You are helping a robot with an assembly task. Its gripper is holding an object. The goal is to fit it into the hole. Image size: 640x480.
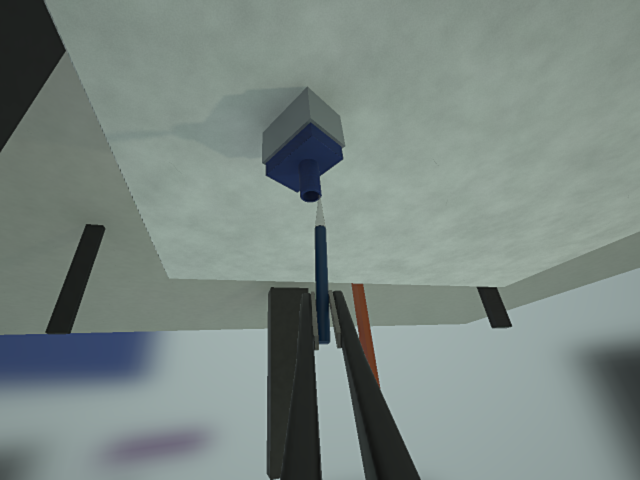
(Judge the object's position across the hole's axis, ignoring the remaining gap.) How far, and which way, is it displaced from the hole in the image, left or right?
6.3 mm right
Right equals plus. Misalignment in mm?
6.3 mm
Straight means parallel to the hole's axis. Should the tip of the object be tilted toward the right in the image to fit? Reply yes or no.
no
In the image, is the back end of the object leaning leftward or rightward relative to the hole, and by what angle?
Leftward, 3°
